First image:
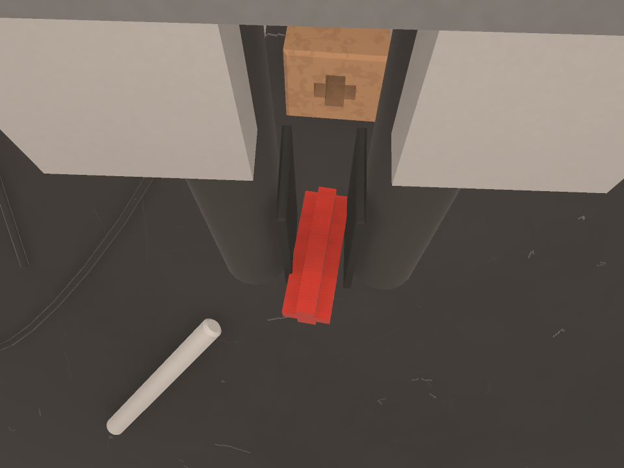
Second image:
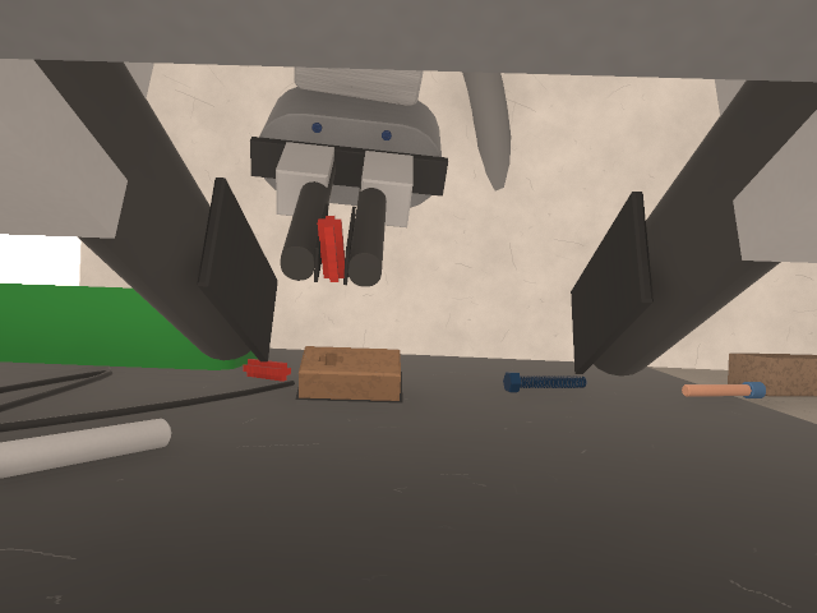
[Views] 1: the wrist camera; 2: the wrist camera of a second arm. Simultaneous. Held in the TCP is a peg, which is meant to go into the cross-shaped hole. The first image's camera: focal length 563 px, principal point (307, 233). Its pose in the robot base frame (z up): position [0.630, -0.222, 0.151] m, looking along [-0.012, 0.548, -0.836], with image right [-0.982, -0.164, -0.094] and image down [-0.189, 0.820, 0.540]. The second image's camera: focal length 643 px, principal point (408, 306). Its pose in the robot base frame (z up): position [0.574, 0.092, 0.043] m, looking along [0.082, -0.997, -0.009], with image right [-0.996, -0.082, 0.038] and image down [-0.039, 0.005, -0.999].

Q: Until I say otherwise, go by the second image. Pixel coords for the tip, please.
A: (335, 275)
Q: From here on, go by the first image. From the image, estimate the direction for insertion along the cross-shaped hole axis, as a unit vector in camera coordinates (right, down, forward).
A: [0.10, -0.85, 0.52]
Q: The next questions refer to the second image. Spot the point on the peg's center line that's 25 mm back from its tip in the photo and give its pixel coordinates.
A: (329, 221)
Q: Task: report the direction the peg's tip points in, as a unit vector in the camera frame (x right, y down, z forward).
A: [0.02, 0.80, 0.59]
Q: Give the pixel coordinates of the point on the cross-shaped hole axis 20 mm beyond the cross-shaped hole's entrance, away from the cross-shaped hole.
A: (331, 316)
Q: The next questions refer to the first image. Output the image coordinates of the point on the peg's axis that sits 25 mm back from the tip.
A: (306, 317)
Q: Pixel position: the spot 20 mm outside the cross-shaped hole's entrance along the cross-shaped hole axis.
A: (327, 155)
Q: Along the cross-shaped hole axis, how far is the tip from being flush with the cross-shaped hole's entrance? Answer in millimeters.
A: 35.7 mm
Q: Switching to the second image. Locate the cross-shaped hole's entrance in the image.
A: (331, 359)
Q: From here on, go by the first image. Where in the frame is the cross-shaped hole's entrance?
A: (334, 91)
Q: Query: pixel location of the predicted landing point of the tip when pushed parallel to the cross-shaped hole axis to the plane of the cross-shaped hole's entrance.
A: (340, 73)
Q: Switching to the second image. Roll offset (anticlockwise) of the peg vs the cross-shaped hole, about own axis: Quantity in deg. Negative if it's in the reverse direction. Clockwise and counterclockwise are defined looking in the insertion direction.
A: 0.0
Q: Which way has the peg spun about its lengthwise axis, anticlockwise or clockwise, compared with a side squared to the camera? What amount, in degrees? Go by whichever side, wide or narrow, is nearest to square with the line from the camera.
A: clockwise, 7.4°
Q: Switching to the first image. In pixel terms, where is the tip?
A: (327, 197)
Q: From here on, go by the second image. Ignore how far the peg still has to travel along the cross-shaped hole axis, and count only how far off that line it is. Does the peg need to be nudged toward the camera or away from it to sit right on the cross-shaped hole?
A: Toward it
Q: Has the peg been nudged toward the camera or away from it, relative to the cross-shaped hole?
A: Away from it
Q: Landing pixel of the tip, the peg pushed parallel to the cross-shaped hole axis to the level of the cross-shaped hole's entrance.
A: (334, 352)
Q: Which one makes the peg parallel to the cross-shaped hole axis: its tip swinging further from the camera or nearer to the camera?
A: nearer
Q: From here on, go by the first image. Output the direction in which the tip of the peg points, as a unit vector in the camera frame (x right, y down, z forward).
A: [0.17, -0.92, 0.35]
